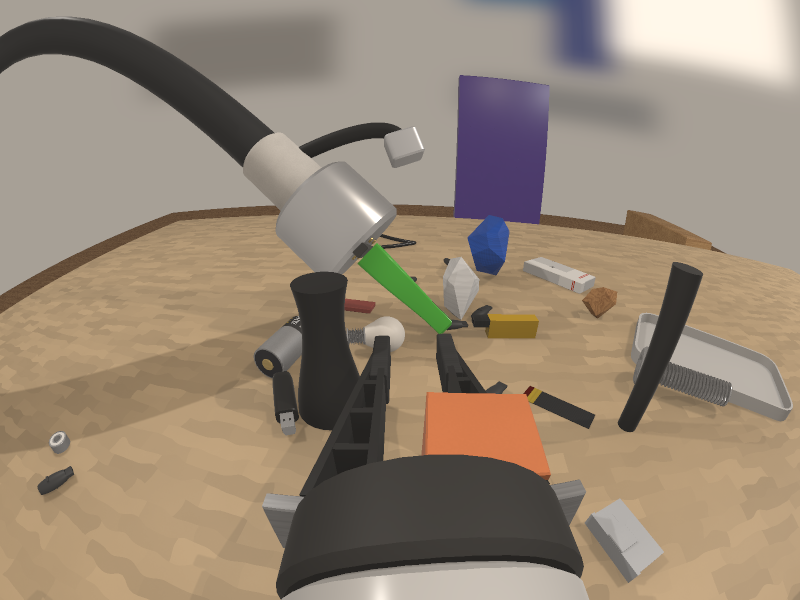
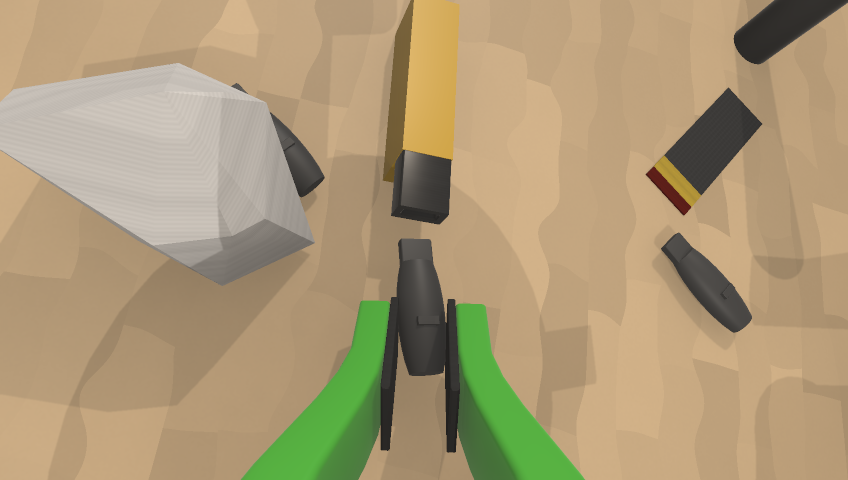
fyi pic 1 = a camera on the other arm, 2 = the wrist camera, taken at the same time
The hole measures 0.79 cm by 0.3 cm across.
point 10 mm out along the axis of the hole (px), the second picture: (417, 257)
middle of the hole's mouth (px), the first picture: (473, 320)
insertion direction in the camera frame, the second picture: [0.05, -0.93, 0.36]
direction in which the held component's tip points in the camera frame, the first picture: [0.99, -0.02, 0.13]
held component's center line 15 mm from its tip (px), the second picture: (420, 305)
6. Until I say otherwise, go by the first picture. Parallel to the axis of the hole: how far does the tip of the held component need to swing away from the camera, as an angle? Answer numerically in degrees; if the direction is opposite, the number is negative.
-7.9
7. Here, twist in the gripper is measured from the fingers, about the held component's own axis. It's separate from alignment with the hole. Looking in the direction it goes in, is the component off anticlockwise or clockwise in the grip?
clockwise
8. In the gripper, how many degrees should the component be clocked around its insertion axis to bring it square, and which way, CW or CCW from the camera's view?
17.8° CCW
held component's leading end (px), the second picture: (414, 240)
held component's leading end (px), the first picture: (467, 324)
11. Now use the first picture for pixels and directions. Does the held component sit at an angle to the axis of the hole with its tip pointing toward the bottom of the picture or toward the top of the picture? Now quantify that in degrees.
2.3° up
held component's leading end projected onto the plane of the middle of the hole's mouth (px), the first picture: (472, 324)
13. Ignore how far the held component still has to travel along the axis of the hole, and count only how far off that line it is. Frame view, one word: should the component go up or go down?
up
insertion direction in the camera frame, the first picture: [1.00, 0.02, -0.01]
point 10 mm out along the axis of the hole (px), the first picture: (461, 320)
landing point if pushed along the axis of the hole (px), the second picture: (415, 220)
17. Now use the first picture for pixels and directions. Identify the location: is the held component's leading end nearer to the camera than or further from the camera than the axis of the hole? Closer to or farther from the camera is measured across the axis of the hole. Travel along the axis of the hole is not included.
further
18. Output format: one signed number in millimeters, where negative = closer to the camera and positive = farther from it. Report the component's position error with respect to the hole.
1.5
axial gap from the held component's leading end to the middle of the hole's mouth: 4.9 mm
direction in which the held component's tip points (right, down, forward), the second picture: [-0.09, -0.94, 0.34]
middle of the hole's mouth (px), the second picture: (419, 215)
